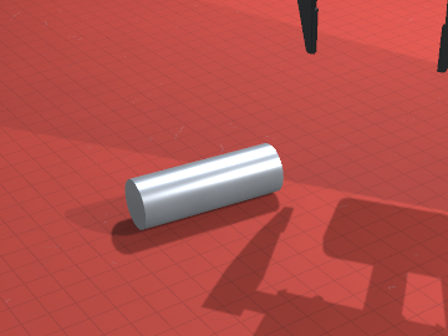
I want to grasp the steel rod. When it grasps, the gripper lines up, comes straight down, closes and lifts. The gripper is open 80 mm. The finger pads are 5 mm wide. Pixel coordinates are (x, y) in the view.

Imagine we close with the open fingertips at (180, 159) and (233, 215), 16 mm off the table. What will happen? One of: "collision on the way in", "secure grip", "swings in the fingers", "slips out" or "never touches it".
secure grip
